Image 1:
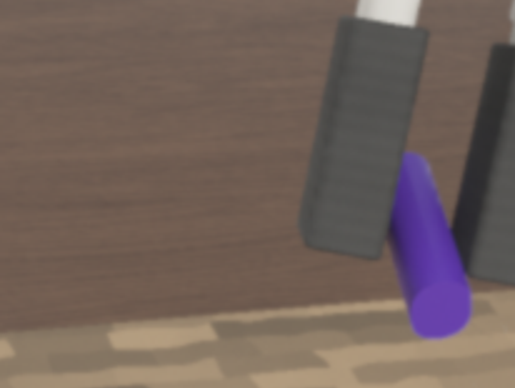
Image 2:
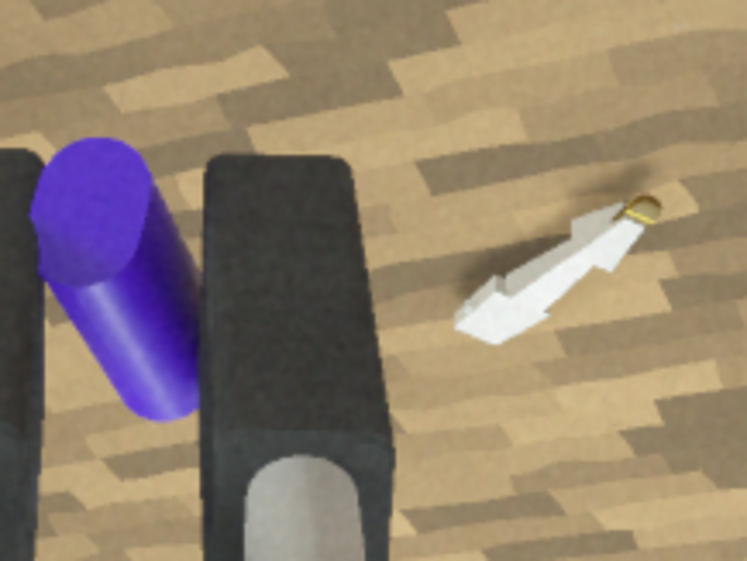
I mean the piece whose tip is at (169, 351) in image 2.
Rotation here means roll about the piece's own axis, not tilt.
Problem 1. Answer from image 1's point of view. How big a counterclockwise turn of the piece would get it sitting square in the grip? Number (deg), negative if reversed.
-12
